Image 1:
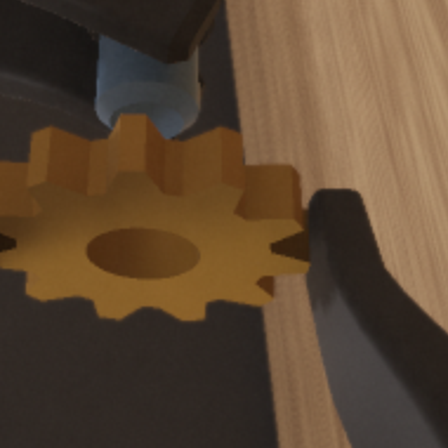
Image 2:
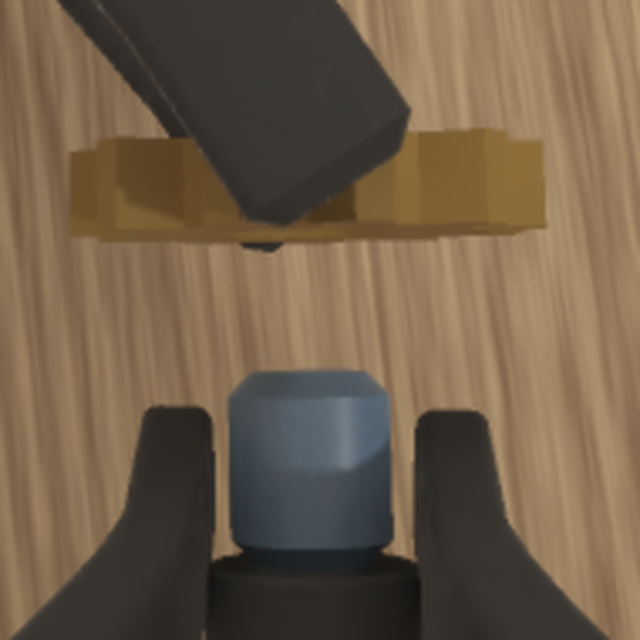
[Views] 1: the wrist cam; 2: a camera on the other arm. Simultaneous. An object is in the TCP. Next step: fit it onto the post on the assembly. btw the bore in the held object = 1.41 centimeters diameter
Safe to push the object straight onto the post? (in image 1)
Yes. It's lined up and straight, so slide it straight on.
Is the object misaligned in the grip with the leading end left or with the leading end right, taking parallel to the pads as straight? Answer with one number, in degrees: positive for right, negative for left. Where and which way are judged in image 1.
0
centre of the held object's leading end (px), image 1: [144, 201]
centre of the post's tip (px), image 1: [146, 122]
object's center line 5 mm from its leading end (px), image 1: [143, 237]
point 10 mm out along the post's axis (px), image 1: [144, 189]
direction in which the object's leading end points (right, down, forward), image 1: [0.08, -0.77, 0.63]
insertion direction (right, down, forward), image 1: [0.08, -0.77, 0.63]
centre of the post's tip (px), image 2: [308, 371]
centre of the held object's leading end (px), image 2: [305, 234]
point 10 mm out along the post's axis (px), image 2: [305, 254]
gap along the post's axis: 11.7 mm
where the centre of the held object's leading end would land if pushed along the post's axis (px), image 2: [308, 371]
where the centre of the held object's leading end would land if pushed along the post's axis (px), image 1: [146, 122]
